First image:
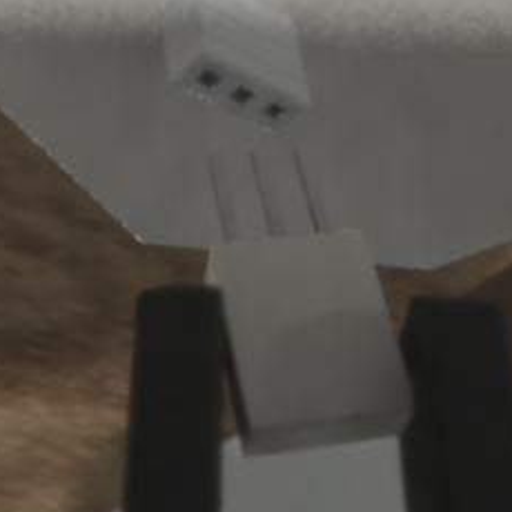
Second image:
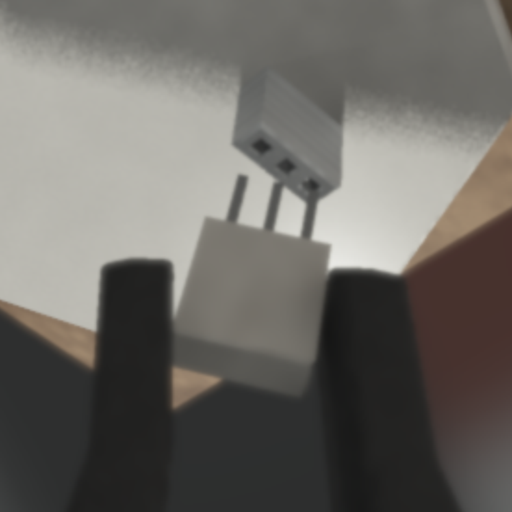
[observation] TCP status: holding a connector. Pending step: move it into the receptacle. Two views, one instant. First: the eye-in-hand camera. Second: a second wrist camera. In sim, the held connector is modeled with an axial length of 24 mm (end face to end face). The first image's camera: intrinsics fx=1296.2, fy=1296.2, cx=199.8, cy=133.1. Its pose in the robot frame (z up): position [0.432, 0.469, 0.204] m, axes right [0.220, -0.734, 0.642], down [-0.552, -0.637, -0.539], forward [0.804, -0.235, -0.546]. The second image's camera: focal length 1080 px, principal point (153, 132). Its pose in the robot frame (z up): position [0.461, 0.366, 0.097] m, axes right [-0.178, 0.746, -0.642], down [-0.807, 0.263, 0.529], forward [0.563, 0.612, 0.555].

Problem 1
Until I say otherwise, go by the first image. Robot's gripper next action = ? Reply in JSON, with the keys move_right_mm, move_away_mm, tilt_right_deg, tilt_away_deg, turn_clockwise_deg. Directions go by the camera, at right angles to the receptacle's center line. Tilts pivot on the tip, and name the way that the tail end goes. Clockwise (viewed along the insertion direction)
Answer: {"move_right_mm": -0.5, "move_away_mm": -1.5, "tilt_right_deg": -4, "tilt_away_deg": -4, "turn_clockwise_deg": 36}

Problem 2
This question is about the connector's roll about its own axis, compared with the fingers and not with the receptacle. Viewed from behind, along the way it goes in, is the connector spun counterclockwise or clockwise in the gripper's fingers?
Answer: clockwise

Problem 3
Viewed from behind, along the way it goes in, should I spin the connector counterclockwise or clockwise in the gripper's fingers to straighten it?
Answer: counterclockwise
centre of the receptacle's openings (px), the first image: (241, 97)
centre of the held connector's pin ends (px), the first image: (257, 152)
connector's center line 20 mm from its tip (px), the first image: (317, 384)
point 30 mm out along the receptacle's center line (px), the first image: (300, 441)
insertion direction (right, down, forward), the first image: [-0.11, -0.77, 0.63]
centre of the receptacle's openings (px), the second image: (286, 168)
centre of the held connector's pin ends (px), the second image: (277, 186)
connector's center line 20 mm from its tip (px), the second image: (245, 332)
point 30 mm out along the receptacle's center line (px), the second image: (265, 411)
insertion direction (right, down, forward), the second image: [0.15, -0.62, 0.77]
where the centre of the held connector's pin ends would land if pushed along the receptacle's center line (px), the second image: (280, 156)
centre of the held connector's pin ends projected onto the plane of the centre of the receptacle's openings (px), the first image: (249, 108)

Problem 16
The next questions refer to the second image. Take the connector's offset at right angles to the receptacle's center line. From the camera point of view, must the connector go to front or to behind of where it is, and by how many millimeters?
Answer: To behind, 1.5 mm
